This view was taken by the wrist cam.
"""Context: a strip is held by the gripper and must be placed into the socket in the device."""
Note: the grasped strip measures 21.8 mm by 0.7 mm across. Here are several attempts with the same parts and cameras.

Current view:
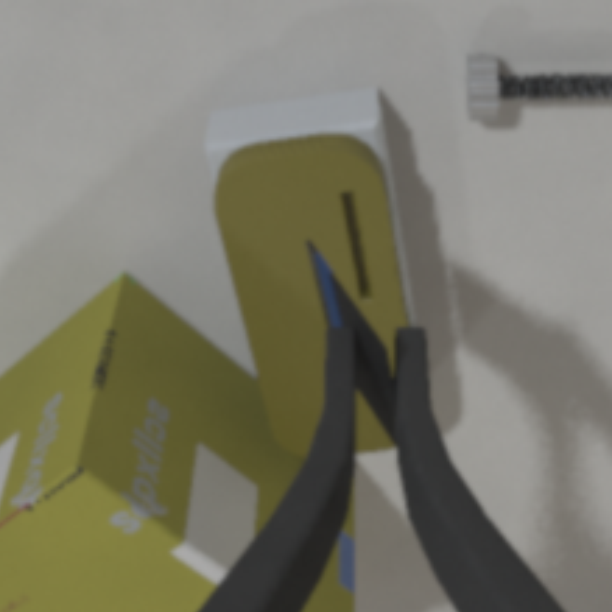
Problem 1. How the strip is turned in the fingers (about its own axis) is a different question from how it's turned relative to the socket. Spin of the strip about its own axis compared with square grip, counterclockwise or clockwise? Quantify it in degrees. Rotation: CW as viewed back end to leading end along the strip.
11° counterclockwise

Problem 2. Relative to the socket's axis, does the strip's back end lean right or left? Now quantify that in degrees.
21° right

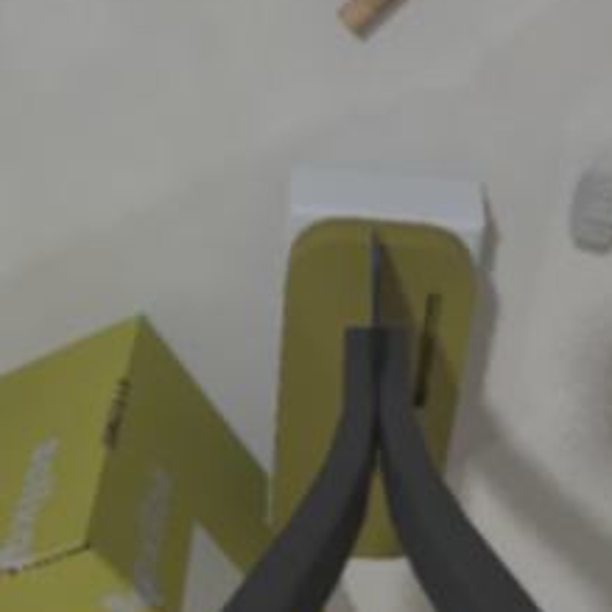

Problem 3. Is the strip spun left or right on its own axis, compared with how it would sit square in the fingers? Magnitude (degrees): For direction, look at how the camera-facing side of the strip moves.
0°

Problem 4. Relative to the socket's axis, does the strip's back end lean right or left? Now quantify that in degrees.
1° right

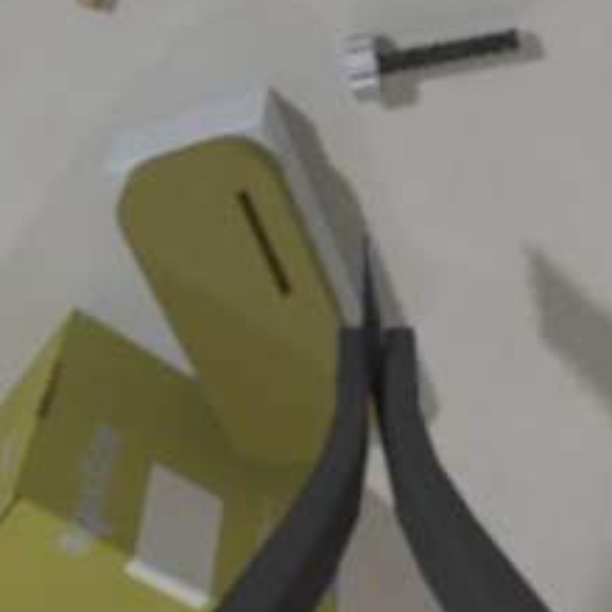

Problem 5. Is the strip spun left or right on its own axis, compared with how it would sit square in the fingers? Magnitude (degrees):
10° left

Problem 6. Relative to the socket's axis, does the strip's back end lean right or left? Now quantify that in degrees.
1° left

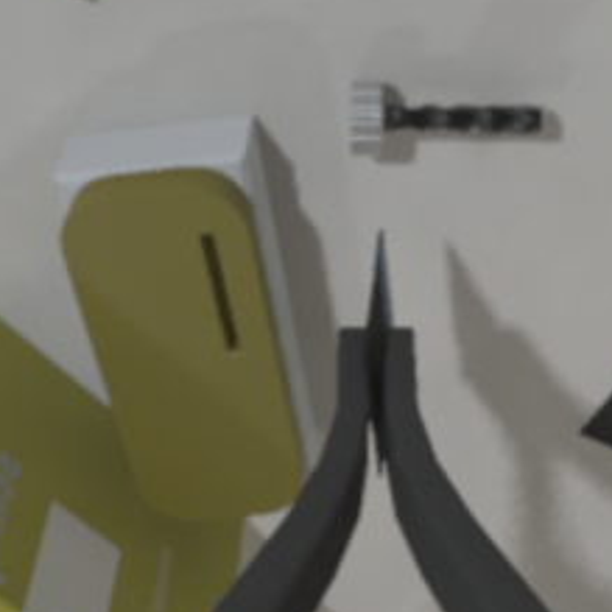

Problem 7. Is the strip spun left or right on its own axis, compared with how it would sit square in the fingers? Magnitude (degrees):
6° left

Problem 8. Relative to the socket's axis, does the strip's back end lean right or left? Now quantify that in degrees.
4° left

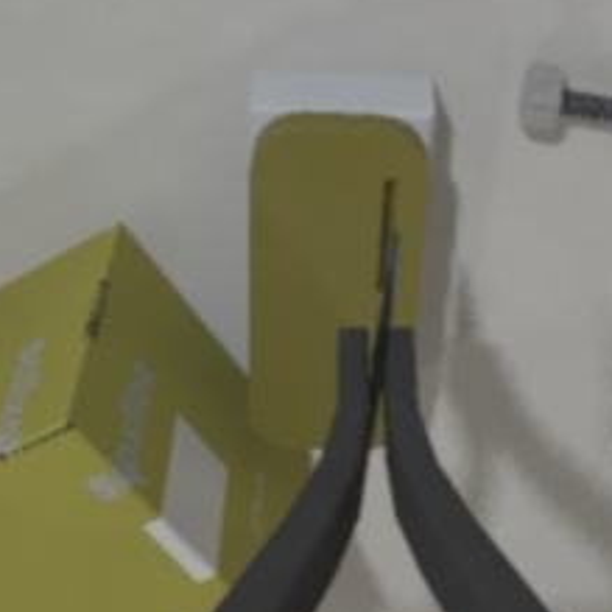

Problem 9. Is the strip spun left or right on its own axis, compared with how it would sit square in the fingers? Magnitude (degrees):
3° right

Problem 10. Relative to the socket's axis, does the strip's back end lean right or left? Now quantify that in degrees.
8° left

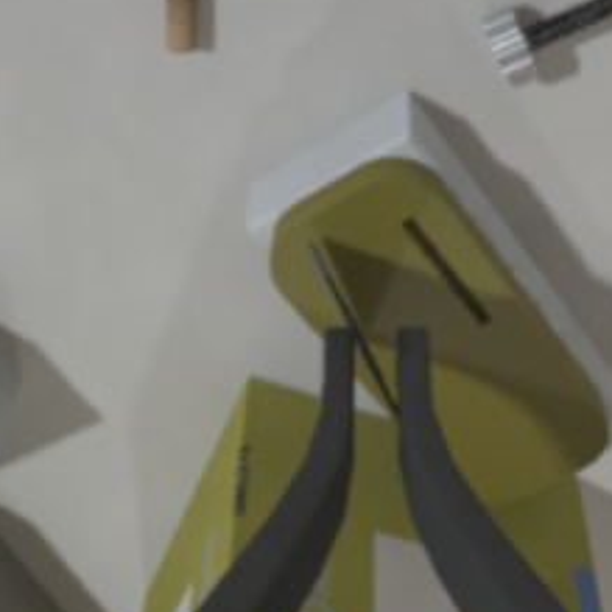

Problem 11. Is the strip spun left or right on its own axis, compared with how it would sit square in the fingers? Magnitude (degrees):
23° left

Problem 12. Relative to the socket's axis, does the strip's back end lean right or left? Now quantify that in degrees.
16° right

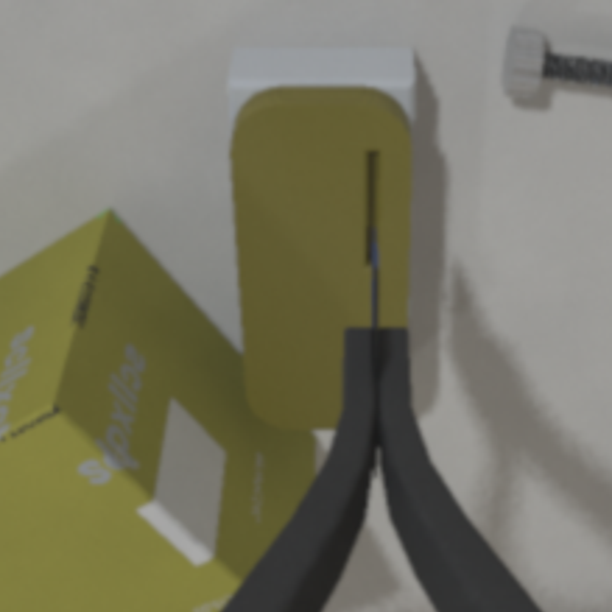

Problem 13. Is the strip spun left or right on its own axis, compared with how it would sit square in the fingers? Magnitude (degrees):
0°

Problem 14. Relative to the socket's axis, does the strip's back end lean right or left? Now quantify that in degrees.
0°

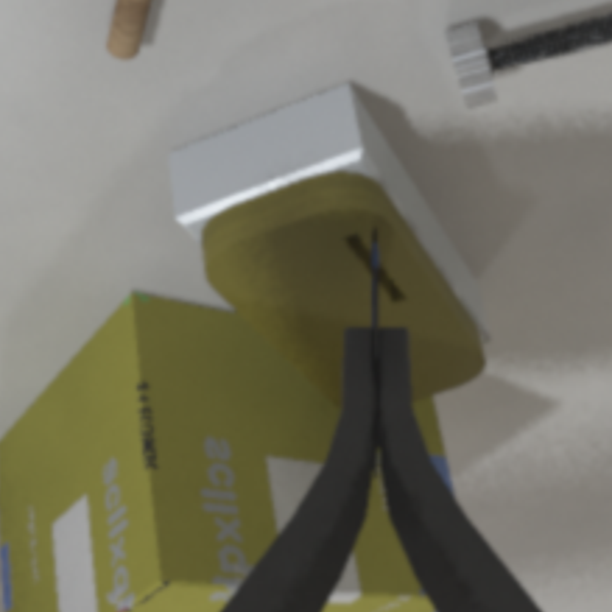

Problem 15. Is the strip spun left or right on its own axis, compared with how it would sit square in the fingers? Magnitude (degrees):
0°

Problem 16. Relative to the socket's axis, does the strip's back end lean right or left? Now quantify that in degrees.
6° left
